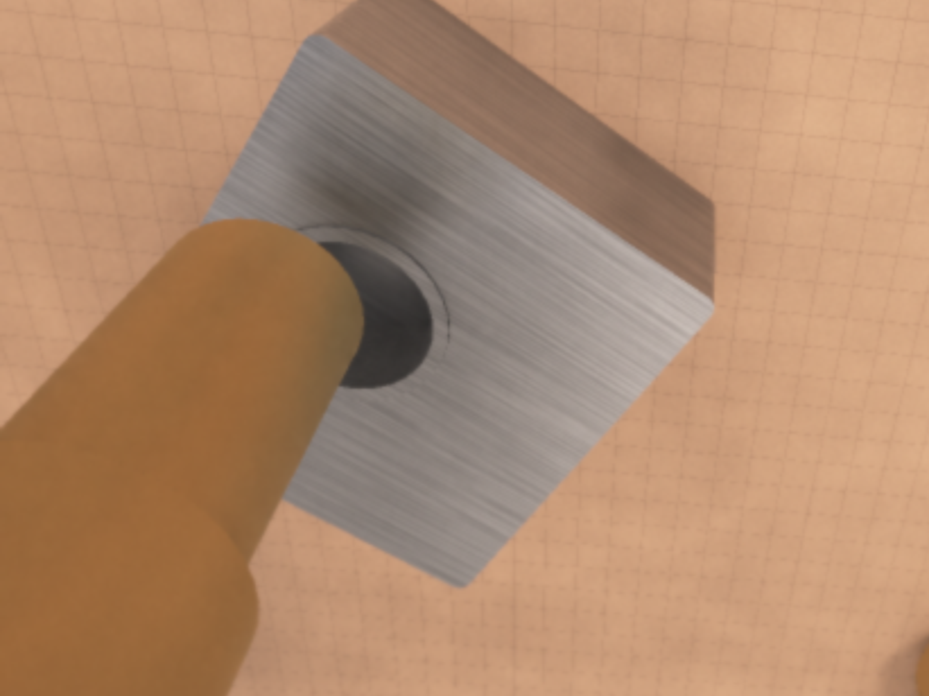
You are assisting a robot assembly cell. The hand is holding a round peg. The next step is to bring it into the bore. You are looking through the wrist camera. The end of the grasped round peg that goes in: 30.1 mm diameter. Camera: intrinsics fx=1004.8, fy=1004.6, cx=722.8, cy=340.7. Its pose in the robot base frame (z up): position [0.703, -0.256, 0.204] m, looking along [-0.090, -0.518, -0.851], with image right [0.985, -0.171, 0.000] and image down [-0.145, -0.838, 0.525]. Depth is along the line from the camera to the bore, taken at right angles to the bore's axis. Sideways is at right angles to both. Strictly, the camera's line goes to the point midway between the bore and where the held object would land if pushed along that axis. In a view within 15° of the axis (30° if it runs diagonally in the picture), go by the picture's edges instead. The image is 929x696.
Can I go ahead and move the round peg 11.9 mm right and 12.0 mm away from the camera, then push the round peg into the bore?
Yes. It's already straight, so go ahead.
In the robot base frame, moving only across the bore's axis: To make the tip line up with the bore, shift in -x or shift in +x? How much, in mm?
-x, 1.3 mm
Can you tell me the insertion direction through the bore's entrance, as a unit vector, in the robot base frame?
[0.00, 0.00, -1.00]
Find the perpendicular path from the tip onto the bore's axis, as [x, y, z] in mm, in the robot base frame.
[-1.3, -16.9, 0.0]
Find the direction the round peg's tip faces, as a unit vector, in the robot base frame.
[-0.03, 0.02, -1.00]
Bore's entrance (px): (347, 318)
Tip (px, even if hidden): (267, 301)
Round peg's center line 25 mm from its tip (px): (202, 394)
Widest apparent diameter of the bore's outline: 180 px
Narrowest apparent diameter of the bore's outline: 139 px
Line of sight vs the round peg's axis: 36.6°
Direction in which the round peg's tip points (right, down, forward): [-0.04, -0.53, 0.85]
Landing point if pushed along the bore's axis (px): (319, 235)
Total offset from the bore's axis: 16.9 mm
